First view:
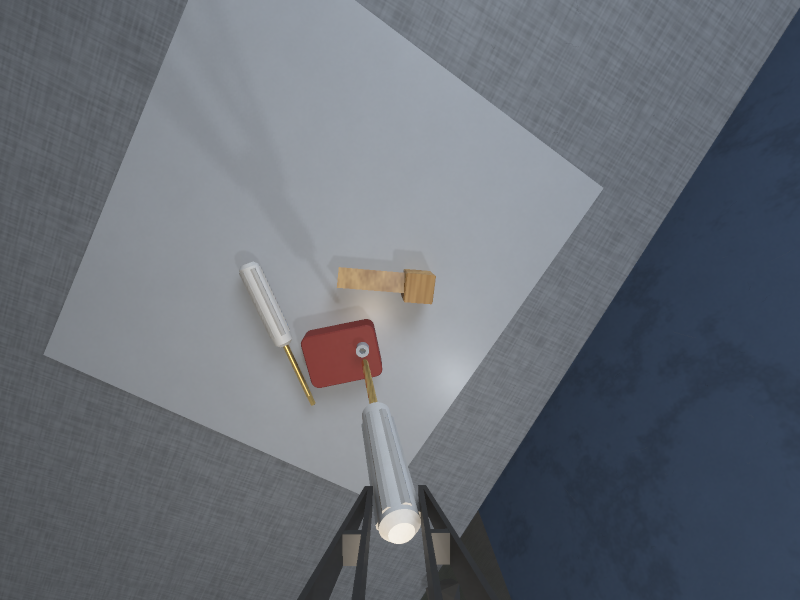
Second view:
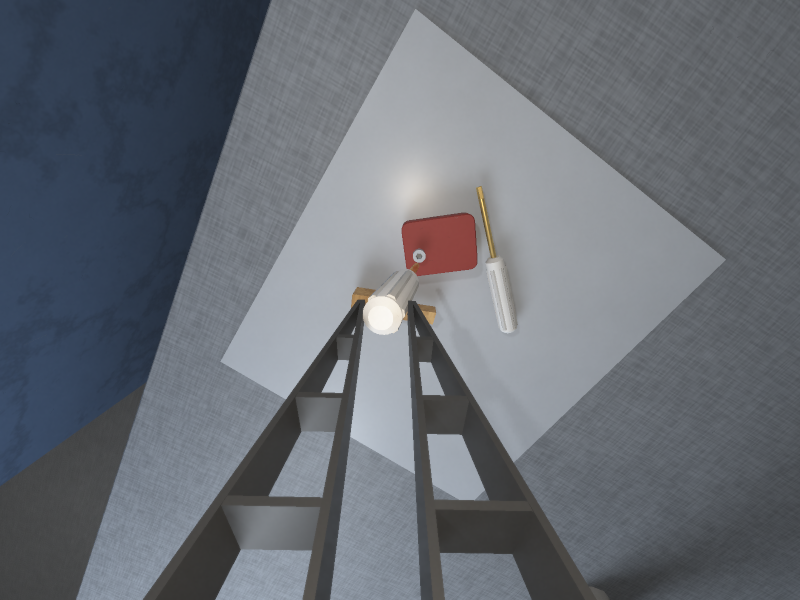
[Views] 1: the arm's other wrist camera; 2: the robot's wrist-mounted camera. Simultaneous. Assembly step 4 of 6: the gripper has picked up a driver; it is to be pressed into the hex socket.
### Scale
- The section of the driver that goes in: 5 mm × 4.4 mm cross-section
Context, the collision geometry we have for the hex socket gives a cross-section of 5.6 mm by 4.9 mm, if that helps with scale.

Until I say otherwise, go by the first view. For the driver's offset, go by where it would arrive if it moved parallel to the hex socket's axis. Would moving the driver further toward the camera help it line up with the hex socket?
No
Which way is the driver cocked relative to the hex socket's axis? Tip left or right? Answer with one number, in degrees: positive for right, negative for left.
-7
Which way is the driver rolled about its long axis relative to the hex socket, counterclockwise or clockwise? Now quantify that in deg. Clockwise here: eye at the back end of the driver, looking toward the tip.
Can't tell exactly from this view: probably between 31° clockwise and 9° counterclockwise. I'd look again from closer, or from another side.
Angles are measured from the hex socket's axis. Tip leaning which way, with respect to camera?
Toward the camera.
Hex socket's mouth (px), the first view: (362,351)
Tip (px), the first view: (364,361)
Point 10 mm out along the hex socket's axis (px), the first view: (362,356)
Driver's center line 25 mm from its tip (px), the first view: (368,378)
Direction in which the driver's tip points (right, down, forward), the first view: [-0.18, -0.30, 0.94]
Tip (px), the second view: (416,265)
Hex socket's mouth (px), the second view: (419,256)
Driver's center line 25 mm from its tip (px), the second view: (412,271)
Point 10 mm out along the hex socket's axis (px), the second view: (419,258)
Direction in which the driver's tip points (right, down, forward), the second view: [0.17, -0.26, 0.95]
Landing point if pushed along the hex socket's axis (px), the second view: (416,259)
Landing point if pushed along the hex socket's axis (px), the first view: (365,348)
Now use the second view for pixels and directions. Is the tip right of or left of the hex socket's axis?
Left
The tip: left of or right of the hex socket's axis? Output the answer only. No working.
Left
